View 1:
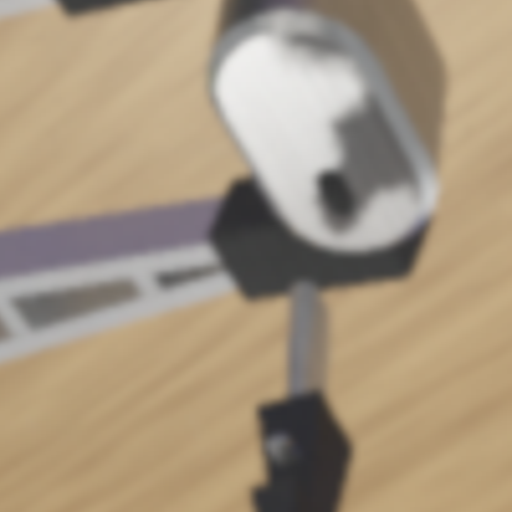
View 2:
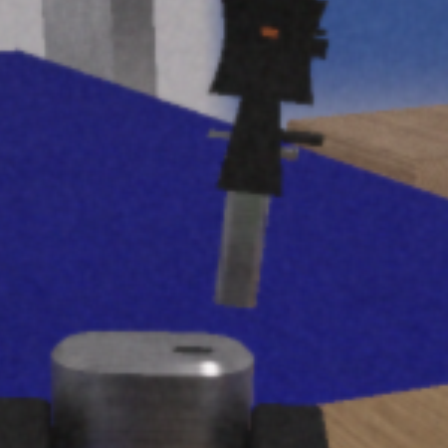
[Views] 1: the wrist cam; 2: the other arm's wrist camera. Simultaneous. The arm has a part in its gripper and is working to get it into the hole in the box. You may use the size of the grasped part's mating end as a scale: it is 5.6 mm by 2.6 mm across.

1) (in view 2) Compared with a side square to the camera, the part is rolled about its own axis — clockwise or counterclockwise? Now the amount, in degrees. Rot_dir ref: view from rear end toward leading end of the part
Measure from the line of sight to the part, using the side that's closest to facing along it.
Can't tell exactly from this view: somewhere between 25 deg clockwise and 8 deg counterclockwise. A closer look or another angle would help.
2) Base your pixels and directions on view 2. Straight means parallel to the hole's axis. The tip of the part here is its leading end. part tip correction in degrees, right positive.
5
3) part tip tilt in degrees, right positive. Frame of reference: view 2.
-5
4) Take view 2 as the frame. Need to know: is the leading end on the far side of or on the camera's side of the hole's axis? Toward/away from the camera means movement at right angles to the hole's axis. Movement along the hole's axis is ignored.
Camera's side
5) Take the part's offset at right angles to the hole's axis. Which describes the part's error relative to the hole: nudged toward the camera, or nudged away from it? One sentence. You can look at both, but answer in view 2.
It's nudged toward the camera.
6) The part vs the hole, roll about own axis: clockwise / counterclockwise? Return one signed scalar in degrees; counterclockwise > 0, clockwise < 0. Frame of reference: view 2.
-4
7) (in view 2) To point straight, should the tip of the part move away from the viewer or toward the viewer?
away
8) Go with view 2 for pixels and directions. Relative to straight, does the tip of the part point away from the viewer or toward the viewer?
toward
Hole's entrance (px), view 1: [335, 193]
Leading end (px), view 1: [310, 301]
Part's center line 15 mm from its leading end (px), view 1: [305, 425]
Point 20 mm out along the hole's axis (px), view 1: [313, 344]
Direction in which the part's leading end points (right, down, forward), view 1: [0.05, -0.79, 0.61]
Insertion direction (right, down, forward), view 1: [0.13, -0.75, 0.64]
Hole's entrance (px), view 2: [193, 350]
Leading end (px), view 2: [234, 304]
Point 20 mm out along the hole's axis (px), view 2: [198, 204]
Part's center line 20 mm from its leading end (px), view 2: [254, 151]
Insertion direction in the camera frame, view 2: [-0.02, 0.94, 0.35]
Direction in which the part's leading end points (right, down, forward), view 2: [-0.11, 0.94, 0.31]
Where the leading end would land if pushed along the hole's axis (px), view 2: [231, 360]
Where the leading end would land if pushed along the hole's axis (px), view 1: [318, 245]
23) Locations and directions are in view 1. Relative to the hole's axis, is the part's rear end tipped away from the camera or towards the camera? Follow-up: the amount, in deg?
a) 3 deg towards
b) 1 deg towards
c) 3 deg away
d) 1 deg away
c
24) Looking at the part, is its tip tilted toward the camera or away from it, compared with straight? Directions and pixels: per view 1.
toward
